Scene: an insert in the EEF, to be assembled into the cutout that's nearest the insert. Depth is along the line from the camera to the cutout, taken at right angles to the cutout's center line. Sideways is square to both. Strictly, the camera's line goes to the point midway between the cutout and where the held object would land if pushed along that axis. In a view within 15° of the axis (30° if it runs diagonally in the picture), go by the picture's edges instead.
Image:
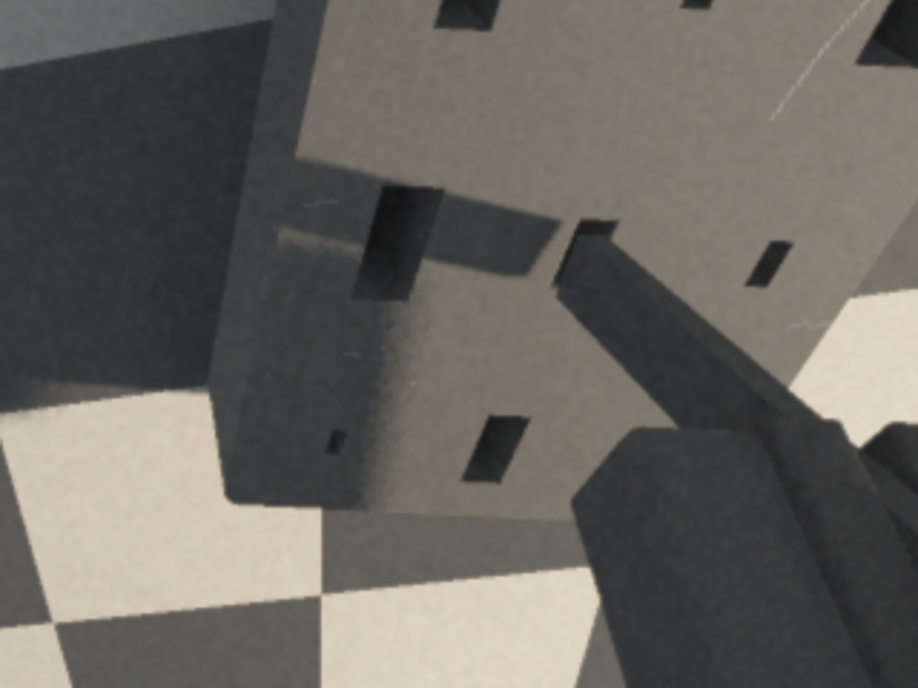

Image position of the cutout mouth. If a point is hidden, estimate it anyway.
(583,255)

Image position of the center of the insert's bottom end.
(579,267)

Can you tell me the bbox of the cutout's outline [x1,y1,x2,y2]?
[551, 220, 616, 288]

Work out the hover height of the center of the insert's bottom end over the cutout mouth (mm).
2.7 mm

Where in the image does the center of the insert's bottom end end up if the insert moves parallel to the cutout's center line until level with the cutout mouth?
(571,255)

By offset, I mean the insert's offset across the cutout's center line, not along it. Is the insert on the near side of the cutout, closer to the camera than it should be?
Yes

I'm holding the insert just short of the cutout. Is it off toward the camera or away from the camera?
It's off toward the camera.

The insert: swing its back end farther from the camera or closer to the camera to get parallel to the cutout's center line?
Farther

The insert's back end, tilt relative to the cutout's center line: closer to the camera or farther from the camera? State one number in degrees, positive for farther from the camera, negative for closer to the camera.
-5

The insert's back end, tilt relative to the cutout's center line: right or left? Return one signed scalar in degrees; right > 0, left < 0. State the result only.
+5

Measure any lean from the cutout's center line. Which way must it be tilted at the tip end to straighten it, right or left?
right

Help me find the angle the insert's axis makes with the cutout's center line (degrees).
7 degrees
